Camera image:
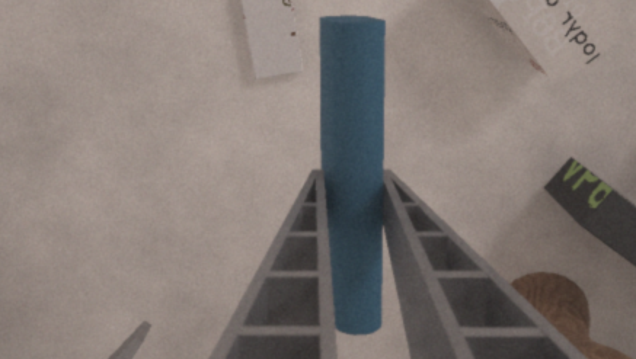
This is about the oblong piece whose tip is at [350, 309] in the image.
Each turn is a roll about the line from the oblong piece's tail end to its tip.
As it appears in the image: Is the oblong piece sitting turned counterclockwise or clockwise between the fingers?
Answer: counterclockwise
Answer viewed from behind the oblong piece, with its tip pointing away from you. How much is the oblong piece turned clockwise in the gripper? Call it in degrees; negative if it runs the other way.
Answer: -10.0
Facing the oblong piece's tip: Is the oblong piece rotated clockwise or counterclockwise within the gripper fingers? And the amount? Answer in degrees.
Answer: clockwise, 10.0°
